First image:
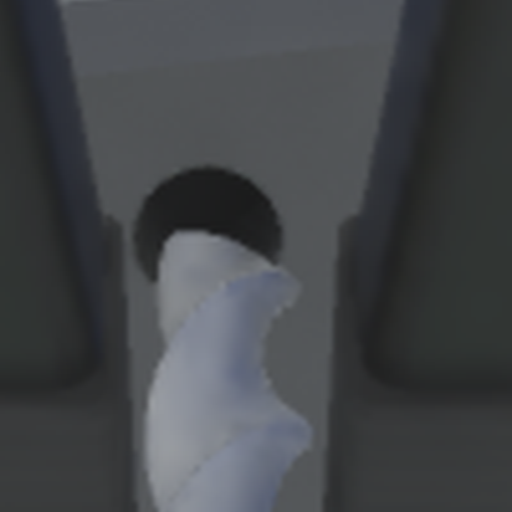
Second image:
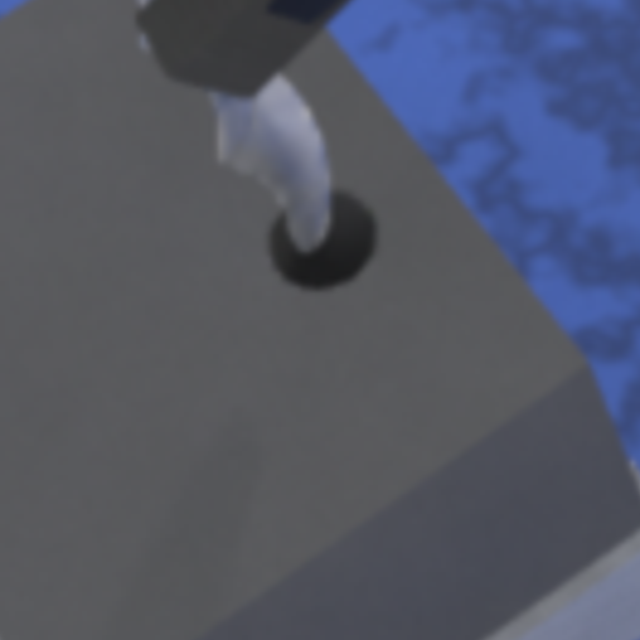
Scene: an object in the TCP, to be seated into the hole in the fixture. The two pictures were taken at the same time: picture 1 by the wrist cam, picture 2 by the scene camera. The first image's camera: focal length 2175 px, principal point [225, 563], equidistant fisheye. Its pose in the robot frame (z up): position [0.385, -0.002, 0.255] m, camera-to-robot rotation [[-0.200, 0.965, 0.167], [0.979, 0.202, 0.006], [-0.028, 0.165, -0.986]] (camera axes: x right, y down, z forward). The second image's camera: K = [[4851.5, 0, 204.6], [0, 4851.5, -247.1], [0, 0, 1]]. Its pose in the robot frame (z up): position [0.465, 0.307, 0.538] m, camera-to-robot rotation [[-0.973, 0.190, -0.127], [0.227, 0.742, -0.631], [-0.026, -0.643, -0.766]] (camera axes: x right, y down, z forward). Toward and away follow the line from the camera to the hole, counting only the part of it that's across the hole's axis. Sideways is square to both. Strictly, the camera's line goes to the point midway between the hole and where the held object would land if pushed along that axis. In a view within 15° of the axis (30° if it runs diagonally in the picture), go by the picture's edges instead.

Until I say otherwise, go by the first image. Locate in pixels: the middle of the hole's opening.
[207, 240]
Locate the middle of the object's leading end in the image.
[228, 272]
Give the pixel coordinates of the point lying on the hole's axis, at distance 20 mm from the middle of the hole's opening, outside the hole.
[206, 305]
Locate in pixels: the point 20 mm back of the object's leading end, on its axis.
[228, 361]
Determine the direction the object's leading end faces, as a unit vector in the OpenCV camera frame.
[0.00, -0.45, 0.89]
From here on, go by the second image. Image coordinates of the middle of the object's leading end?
[309, 206]
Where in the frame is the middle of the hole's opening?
[321, 238]
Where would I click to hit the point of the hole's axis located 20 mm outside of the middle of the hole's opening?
[283, 161]
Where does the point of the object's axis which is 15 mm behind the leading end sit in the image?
[273, 151]
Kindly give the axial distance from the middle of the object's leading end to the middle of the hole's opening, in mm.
11.2 mm
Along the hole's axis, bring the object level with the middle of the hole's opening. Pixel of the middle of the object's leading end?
[329, 248]
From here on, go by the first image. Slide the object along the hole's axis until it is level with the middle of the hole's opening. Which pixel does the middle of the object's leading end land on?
[227, 237]
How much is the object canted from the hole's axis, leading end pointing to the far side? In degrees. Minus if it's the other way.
-3
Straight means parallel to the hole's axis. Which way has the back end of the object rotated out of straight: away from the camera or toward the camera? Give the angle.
Away from the camera, 3°
